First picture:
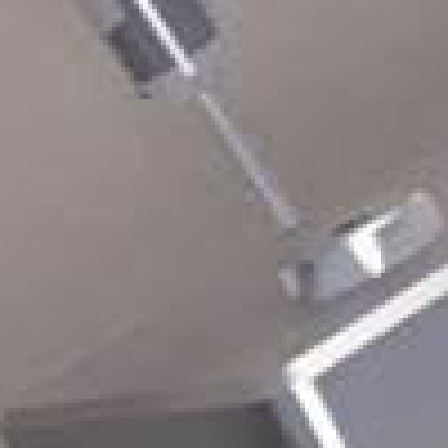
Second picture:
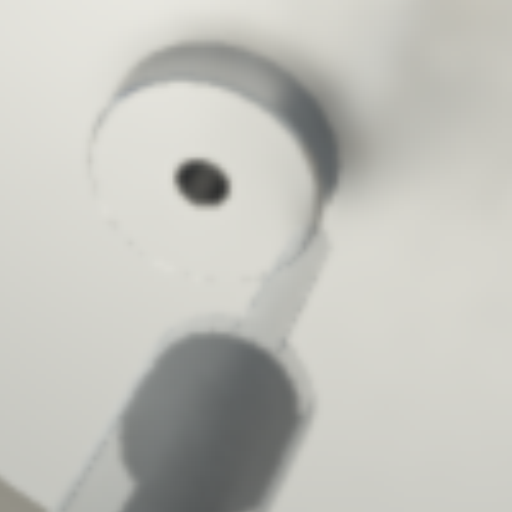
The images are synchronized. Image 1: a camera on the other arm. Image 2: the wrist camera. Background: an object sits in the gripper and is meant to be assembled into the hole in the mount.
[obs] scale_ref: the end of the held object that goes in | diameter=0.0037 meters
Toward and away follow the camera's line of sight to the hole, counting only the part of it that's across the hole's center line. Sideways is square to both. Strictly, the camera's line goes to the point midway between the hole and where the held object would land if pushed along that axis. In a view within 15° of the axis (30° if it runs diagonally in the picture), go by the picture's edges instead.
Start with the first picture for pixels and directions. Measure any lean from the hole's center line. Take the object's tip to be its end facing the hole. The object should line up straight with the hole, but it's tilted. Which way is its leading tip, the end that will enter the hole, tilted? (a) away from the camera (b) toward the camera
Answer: a
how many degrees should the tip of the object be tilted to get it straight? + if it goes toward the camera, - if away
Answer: +7°
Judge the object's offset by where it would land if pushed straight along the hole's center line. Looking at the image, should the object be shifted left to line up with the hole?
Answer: No
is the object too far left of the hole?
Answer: yes
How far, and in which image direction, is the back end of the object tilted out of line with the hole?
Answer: 6° to the left
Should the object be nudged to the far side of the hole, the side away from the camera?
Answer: No
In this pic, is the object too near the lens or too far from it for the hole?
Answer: Too far
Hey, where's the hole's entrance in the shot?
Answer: (349, 225)
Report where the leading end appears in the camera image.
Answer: (294, 231)
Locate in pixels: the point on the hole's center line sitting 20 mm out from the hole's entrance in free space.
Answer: (264, 60)
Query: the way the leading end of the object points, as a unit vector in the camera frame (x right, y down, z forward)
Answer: [0.51, 0.83, 0.23]
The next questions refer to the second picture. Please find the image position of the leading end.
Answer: (311, 243)
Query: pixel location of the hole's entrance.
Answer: (202, 183)
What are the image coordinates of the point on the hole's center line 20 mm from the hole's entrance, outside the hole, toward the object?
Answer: (112, 348)
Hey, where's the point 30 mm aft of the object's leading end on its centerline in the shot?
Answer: (194, 455)
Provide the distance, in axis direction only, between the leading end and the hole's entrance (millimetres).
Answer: 1 mm
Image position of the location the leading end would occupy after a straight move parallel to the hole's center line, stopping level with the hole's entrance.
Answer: (315, 233)
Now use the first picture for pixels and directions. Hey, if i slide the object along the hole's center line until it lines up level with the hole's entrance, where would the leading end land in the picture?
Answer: (300, 241)
